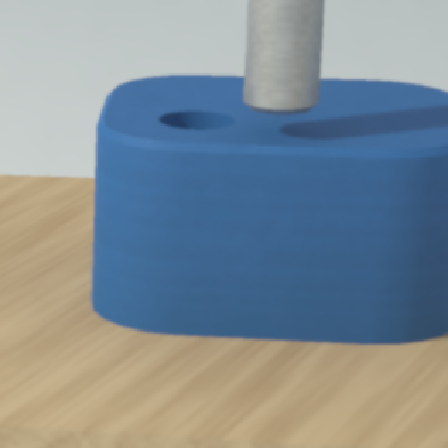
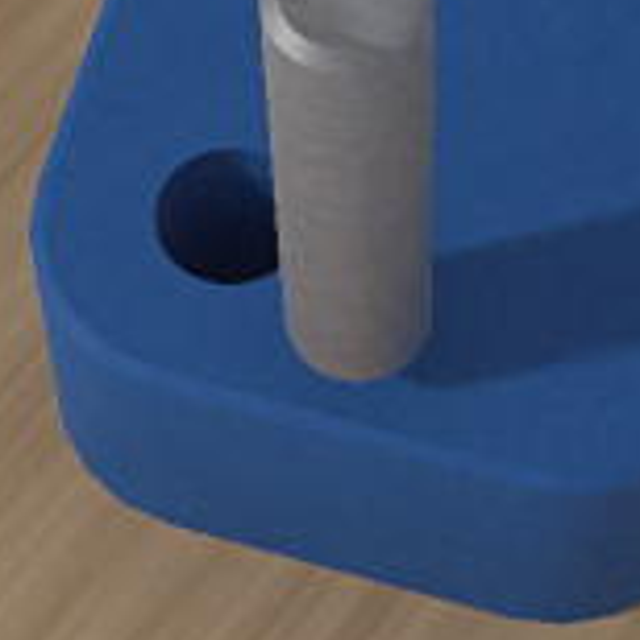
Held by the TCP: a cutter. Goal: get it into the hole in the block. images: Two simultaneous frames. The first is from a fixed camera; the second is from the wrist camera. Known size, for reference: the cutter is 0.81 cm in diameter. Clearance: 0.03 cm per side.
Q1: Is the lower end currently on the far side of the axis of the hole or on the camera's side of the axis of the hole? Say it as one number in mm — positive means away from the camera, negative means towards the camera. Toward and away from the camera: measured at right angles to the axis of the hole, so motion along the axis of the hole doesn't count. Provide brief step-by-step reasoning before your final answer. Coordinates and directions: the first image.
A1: The first image: lower end at [280, 107], hole at [196, 120]
The second image: lower end at [358, 320], hole at [230, 216]
Let g be the gap along the axis, d the offset away from the first image's camera, and s the offset to the right in the first image
s ≈ 9.1 mm
In the first image it looks 1.6 mm out along the axis: 0.97 g + 0.24 d = 1.6
In the second image it looks -6.2 mm out along the axis: 0.44 g + 0.84 d - 0.31 s = -6.2
Solving: g = 3.0 mm, d = -5.6 mm
Answer: -5.6
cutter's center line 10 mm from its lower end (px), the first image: [285, 16]
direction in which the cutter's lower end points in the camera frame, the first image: [0.03, 0.92, 0.39]
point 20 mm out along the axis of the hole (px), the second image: [219, 46]
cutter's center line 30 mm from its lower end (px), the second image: [349, 64]
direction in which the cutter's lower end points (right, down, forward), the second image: [0.02, 0.37, 0.93]
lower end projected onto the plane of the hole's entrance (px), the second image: [358, 342]
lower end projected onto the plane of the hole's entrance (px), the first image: [279, 135]
